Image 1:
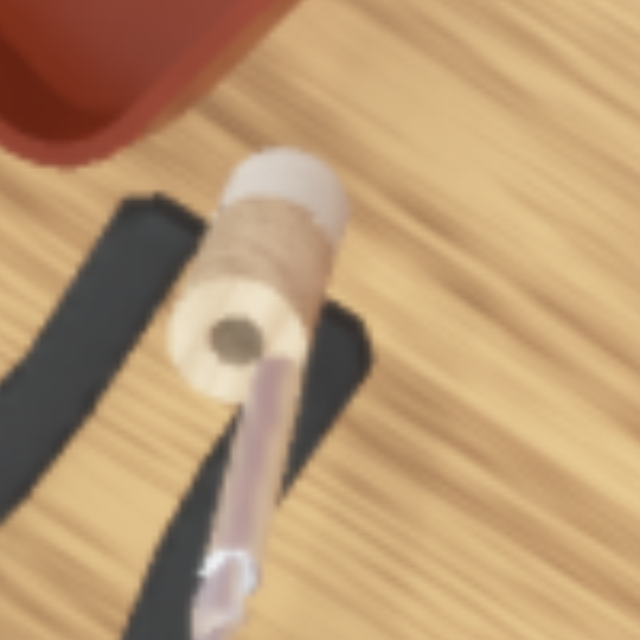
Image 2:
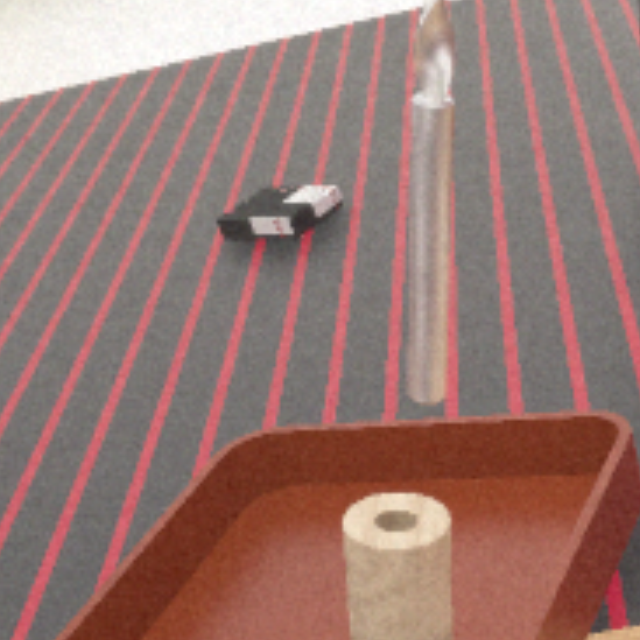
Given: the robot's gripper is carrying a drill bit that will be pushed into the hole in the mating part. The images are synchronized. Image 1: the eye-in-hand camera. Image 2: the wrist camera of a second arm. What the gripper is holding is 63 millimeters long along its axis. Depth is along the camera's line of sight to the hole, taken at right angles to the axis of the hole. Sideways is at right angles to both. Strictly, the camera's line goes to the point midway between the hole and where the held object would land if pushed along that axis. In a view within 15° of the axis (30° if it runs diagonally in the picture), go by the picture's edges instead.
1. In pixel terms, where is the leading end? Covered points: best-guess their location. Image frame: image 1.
(277, 374)
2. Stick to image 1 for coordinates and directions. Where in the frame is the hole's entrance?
(237, 342)
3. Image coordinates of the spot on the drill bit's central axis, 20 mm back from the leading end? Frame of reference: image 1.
(246, 511)
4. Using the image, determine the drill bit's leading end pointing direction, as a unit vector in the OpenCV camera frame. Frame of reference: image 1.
[-0.03, -0.55, 0.84]
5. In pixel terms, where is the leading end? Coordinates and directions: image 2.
(426, 397)
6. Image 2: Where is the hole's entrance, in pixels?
(397, 520)
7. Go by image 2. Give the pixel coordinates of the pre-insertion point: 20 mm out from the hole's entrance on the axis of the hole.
(389, 331)
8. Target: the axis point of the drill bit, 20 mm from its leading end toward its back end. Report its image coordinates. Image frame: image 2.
(431, 194)
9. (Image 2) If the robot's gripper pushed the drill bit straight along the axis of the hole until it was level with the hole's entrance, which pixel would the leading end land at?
(429, 496)
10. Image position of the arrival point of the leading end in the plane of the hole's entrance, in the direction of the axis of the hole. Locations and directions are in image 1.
(298, 311)
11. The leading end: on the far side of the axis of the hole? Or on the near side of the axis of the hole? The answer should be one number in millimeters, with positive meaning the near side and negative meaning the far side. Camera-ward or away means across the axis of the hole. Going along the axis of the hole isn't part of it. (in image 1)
4
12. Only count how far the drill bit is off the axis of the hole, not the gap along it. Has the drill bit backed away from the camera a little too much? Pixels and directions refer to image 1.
No
